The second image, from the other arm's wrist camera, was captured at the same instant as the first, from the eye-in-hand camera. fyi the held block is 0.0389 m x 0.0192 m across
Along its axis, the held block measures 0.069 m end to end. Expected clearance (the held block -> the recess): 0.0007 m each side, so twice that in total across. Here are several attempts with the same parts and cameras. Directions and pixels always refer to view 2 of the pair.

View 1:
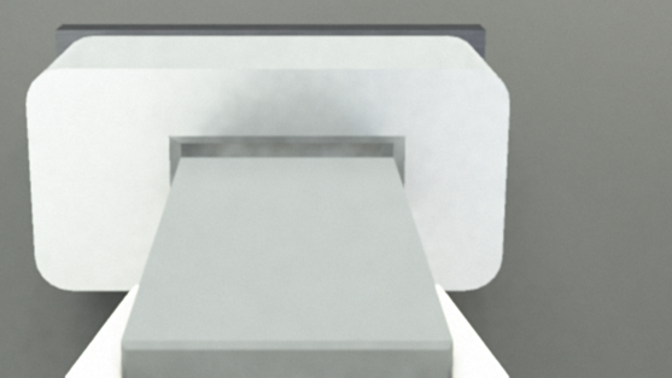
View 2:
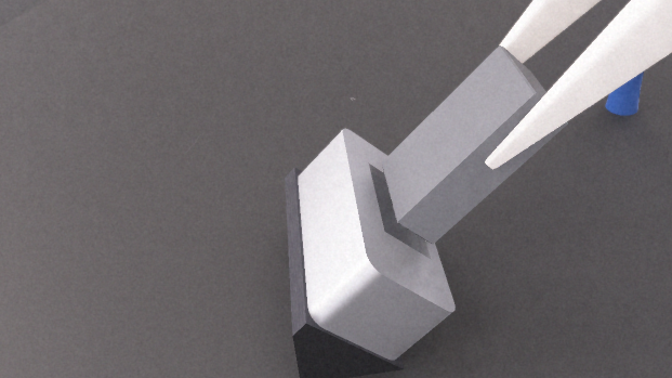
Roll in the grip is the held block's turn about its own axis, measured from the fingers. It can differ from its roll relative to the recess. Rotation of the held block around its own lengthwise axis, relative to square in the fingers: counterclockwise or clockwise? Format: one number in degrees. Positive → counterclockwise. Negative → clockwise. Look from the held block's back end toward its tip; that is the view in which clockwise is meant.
0
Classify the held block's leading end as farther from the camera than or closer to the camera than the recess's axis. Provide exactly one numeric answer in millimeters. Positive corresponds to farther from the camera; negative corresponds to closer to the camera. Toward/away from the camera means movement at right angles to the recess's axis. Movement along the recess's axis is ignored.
0.0
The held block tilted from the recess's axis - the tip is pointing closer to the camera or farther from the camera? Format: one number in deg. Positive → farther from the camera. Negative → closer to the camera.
0
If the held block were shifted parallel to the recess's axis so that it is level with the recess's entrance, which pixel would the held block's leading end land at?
x=398, y=209
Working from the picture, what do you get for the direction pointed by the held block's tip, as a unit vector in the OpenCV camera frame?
[-0.67, 0.66, 0.34]

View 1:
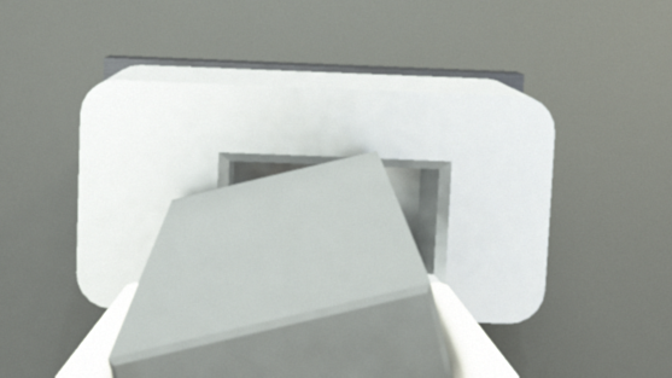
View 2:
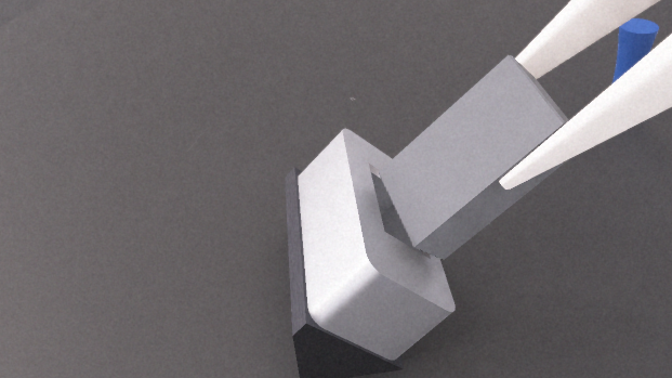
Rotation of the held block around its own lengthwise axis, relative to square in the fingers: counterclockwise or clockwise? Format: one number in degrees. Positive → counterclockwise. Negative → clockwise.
14
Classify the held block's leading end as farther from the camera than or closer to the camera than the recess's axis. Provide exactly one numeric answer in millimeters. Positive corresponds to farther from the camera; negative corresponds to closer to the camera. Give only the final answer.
-7.3
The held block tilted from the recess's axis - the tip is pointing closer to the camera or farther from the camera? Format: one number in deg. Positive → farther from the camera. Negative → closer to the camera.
-2
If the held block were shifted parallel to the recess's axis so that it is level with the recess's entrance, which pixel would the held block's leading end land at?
x=401, y=222
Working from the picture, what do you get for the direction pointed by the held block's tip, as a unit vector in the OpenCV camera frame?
[-0.70, 0.64, 0.31]

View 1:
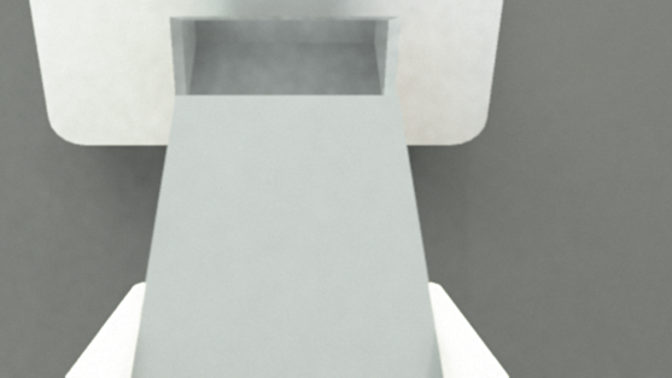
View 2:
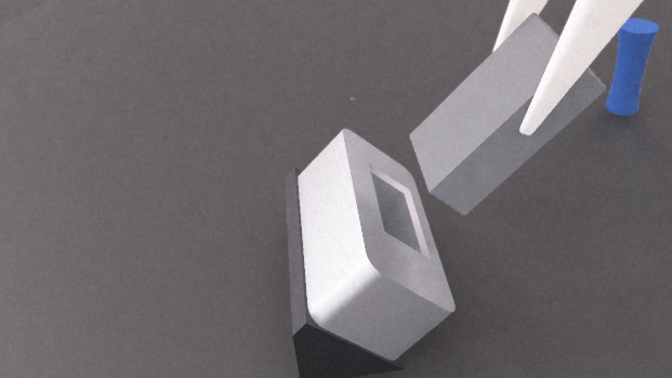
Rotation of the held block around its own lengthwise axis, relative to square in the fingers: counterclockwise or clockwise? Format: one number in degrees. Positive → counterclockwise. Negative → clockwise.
0
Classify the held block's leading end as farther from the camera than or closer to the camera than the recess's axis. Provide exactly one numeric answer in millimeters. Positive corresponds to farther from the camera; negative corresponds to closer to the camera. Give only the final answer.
0.5
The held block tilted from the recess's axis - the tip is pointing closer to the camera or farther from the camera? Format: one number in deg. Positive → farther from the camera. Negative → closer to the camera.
0
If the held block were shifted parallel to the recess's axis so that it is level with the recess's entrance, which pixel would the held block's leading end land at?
x=398, y=208
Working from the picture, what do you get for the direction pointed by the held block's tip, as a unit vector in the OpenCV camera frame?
[-0.67, 0.66, 0.34]

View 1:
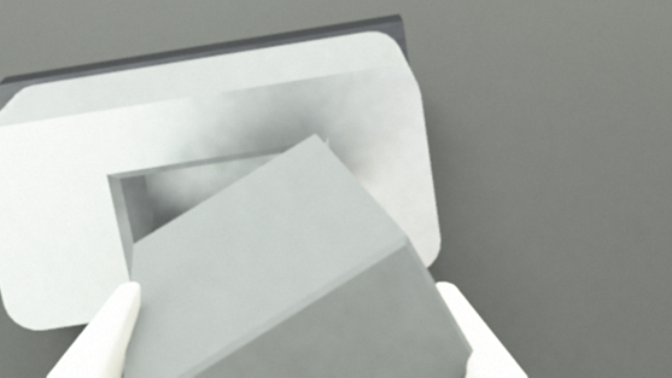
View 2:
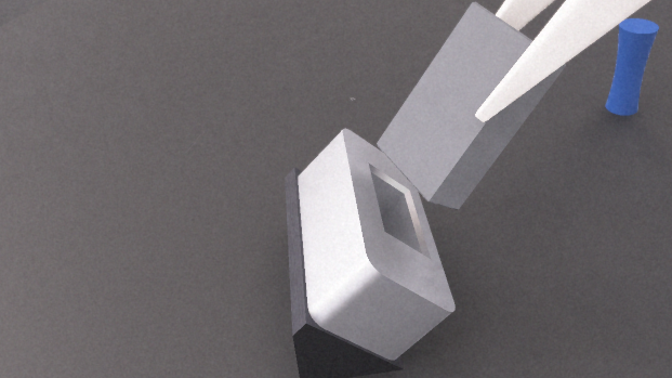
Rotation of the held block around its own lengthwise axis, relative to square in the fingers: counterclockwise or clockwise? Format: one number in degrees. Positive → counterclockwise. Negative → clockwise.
30
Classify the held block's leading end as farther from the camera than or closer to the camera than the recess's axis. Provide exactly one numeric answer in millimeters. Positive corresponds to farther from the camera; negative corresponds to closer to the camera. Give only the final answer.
3.6
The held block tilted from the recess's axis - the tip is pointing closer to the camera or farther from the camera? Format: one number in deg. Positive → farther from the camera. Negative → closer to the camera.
-3
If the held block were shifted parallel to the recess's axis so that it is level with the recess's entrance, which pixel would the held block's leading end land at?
x=393, y=198
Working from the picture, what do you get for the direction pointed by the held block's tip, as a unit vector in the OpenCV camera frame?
[-0.55, 0.79, 0.27]

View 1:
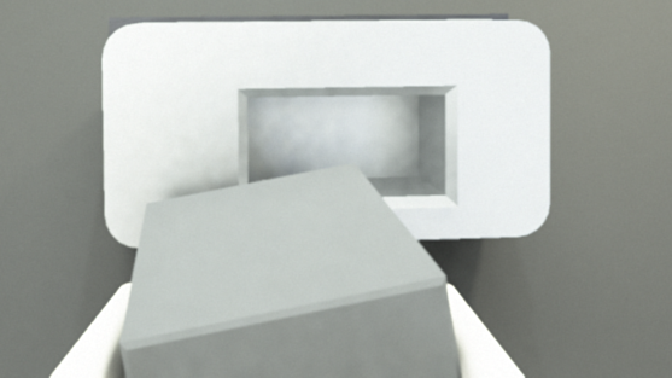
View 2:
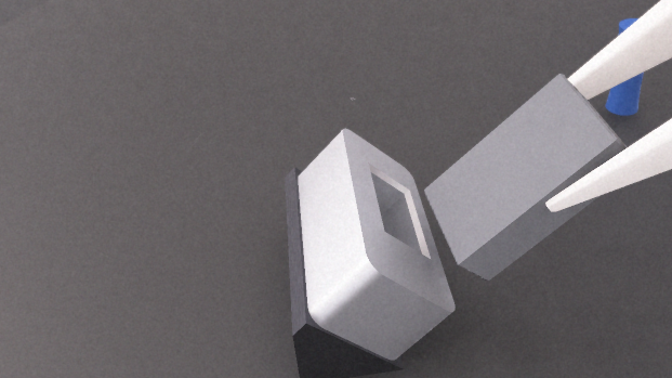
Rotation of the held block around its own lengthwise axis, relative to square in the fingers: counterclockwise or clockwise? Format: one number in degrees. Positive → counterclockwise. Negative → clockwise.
10
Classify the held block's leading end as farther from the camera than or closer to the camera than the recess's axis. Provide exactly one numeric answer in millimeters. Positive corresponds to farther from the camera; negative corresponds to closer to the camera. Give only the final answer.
-6.7
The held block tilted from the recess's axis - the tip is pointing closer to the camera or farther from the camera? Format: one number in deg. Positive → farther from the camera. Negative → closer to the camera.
-2
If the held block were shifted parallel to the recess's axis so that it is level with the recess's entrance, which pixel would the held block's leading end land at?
x=431, y=254
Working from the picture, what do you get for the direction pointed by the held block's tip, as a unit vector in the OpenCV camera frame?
[-0.70, 0.64, 0.31]
